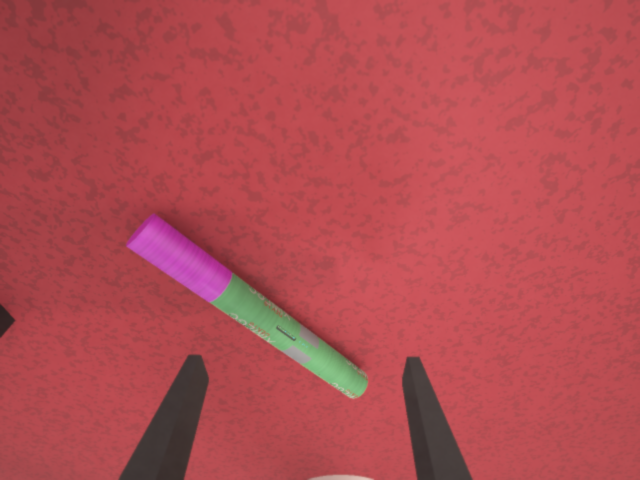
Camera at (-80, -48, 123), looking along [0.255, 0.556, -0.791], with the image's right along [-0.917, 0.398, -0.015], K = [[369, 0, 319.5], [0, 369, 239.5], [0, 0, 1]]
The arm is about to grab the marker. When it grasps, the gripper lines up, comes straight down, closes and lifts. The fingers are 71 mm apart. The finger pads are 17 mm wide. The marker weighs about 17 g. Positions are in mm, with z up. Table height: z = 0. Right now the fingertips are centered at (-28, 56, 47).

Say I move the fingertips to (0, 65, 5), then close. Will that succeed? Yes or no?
Yes

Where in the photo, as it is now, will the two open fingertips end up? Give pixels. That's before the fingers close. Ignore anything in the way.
(191, 312) and (339, 313)

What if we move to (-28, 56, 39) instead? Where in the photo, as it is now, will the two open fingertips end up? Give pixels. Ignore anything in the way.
(210, 346) and (400, 348)

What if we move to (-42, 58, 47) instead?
(242, 360) and (446, 361)

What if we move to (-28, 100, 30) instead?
(270, 384) and (424, 386)
